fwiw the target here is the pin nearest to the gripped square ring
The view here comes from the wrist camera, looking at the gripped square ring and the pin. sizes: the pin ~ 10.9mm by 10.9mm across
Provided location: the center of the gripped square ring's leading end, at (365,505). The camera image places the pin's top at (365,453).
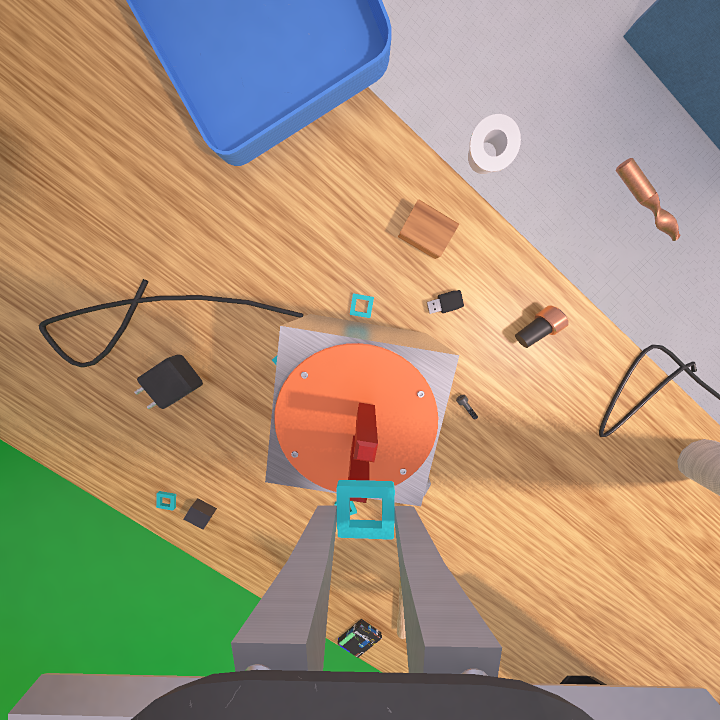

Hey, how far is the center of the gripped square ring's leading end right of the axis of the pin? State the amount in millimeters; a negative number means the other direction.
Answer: 0

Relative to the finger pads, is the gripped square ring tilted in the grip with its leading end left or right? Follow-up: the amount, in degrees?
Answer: 2 degrees right

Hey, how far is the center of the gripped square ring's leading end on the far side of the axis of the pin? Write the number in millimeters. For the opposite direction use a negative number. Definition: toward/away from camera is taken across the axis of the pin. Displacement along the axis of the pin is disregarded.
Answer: -1

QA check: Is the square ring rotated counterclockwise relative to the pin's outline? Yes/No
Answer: Yes

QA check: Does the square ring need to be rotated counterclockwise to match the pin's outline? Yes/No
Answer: No

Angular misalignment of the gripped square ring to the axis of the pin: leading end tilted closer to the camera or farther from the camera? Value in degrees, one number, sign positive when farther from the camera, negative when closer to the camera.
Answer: 5

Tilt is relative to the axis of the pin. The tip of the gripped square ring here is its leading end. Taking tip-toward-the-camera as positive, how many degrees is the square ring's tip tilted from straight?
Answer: -5 degrees

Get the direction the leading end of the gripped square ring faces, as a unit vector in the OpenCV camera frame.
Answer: [0.05, -0.16, 0.99]

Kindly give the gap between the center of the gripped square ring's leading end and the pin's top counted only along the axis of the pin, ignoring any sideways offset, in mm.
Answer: 36

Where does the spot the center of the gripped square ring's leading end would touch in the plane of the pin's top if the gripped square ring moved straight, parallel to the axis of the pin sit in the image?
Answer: (365,452)
